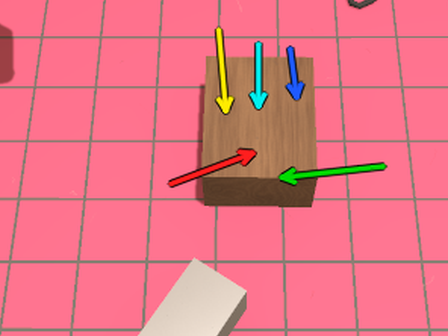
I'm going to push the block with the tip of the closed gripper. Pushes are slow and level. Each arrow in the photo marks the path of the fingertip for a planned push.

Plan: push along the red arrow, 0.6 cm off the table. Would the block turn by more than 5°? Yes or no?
Yes
